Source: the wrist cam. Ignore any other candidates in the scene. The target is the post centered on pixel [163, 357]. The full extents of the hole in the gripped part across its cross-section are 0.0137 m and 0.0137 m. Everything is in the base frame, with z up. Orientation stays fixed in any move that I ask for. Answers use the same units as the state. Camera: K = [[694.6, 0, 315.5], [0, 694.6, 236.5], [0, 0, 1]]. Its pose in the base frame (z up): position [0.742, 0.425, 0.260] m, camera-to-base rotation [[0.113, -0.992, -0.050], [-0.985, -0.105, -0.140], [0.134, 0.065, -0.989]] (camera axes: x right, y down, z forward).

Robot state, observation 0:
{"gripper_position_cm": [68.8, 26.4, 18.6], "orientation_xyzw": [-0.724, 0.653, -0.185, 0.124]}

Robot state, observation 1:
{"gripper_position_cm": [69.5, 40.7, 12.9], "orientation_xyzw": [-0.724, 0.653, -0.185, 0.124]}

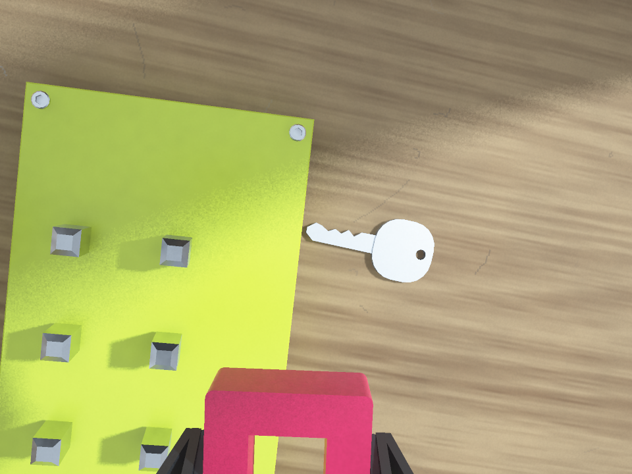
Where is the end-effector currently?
[69.5, 40.7, 12.9]
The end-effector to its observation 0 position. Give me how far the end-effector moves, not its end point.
[-0.7, -14.3, 5.7]
